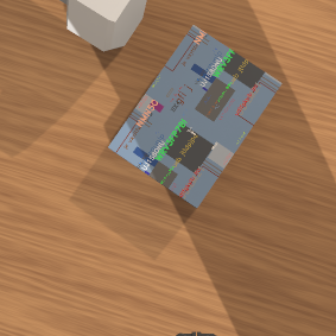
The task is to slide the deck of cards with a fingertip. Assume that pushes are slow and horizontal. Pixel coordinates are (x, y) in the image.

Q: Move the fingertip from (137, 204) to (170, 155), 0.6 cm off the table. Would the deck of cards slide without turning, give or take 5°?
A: Yes.
